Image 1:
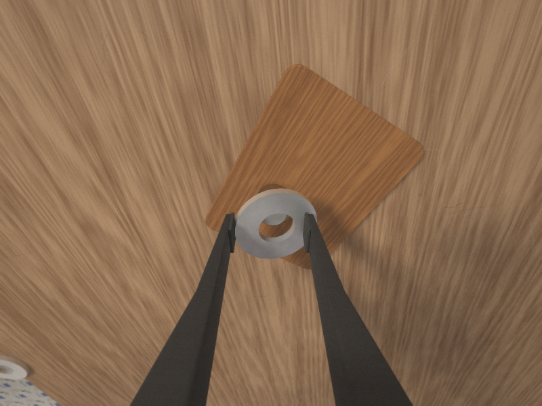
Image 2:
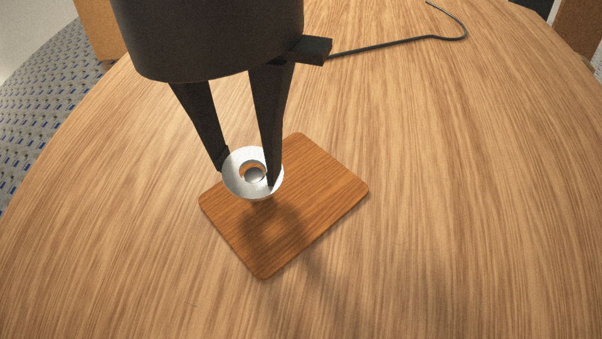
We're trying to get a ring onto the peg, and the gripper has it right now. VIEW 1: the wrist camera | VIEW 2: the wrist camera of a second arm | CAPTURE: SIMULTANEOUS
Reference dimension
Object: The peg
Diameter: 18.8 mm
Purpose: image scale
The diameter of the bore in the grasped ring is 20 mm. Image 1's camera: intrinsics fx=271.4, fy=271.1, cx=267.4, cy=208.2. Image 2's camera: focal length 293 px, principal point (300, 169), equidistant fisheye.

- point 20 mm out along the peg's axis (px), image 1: (273, 238)
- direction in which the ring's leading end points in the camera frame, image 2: [-0.16, 0.54, 0.83]
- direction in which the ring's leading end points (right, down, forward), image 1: [-0.20, -0.56, 0.80]
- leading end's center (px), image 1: (275, 223)
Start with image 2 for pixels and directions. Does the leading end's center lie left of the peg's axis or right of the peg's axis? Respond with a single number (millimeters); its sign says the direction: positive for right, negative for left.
-0.7
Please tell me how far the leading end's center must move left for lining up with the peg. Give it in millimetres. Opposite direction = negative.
-0.7
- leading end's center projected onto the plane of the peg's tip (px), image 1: (274, 218)
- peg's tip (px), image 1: (273, 214)
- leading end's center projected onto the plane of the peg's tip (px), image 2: (253, 177)
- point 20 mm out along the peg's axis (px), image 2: (249, 157)
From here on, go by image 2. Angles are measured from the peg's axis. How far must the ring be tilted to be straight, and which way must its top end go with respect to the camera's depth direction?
7 degrees, top end away from the camera
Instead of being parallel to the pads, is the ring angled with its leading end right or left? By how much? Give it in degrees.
Hard to tell from this view: somewhere between 21° left and 21° right. I'd look again from closer, or from another side.
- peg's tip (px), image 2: (253, 174)
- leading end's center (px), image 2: (252, 174)
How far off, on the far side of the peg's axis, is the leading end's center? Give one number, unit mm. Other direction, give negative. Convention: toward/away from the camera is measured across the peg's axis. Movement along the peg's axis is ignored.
-2.7
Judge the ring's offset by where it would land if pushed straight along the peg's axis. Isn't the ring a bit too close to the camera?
Yes
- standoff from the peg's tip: 4.5 mm
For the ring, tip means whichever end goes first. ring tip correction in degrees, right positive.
9
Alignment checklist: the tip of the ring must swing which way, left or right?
right
